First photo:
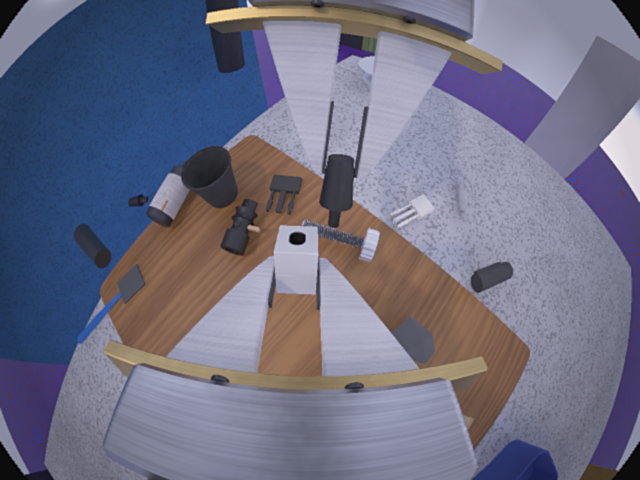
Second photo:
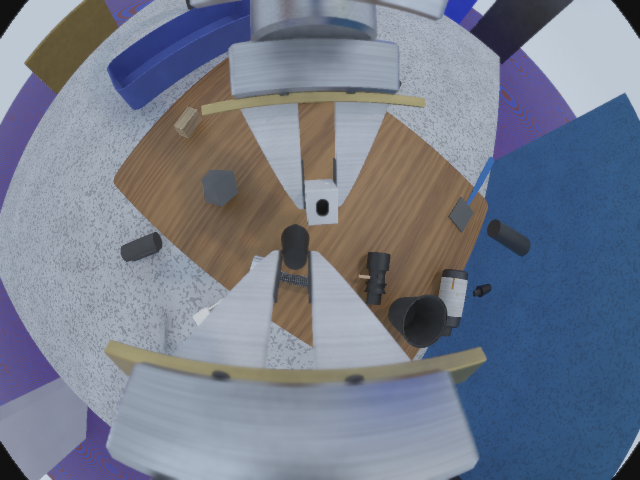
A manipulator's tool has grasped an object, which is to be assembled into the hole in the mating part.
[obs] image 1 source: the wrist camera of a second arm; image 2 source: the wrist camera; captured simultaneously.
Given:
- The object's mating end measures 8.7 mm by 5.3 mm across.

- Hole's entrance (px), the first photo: (297, 238)
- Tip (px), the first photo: (333, 223)
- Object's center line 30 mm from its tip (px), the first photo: (340, 163)
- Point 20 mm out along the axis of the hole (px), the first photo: (298, 195)
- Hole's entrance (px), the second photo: (322, 207)
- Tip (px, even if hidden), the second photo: (295, 230)
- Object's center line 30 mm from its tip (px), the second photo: (295, 256)
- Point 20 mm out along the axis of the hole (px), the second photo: (327, 222)
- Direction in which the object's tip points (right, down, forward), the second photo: [-0.09, -0.44, 0.89]
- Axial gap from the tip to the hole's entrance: 1.0 mm
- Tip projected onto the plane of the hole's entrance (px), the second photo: (295, 229)
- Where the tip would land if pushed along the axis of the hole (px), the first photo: (333, 225)

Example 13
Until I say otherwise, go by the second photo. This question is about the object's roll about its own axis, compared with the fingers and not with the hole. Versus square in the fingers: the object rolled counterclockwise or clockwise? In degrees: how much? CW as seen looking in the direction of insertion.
Counterclockwise, 0.6 degrees

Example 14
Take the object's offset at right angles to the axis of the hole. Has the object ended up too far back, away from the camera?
Yes

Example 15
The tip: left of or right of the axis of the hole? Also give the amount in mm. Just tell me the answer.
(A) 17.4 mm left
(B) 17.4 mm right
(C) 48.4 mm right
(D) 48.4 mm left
A

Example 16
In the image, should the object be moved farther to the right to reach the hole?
Yes

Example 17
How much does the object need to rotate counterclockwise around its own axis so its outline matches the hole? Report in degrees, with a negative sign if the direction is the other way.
4.3

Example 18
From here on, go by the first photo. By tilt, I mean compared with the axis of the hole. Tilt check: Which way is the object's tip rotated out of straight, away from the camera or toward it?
The tip is rotated 2.5° away from the camera.

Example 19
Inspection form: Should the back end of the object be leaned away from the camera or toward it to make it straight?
The back end should be leaned 2.5° away from the camera.
